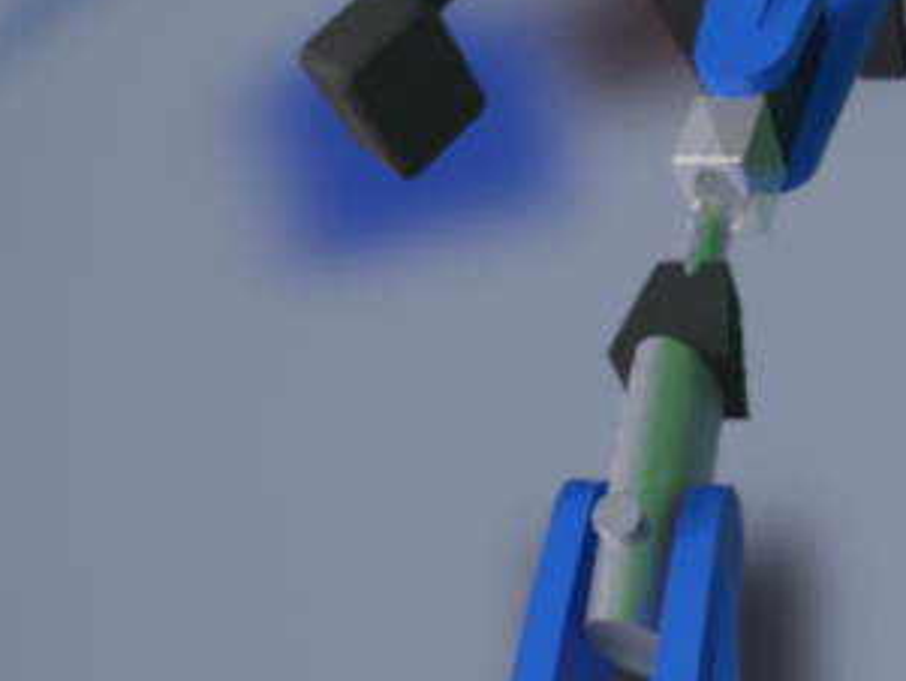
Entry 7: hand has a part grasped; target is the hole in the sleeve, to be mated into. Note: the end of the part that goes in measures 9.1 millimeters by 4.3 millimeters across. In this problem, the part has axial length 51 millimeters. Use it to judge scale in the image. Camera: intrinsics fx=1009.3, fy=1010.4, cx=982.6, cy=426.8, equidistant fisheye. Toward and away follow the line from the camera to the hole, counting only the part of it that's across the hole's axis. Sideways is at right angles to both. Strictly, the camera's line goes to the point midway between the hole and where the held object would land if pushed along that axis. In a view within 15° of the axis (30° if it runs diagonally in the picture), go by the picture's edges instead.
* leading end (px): (714, 217)
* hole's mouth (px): (720, 199)
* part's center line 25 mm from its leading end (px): (677, 403)
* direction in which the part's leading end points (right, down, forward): [0.01, -0.87, 0.49]
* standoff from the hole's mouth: 3 mm
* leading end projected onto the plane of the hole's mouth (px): (720, 199)

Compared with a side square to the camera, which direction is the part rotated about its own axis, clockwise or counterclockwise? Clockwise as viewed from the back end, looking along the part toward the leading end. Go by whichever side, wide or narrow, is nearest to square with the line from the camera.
counterclockwise

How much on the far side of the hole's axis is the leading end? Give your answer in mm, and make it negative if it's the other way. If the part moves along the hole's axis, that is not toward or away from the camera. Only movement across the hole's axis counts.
0

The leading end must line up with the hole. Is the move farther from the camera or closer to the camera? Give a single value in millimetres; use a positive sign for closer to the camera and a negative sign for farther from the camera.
0

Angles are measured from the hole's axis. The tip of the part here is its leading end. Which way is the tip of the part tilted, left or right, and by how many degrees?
Left, 5 degrees

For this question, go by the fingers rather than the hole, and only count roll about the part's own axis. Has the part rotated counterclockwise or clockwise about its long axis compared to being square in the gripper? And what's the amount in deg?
0°
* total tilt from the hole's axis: 5°
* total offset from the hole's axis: 0 mm
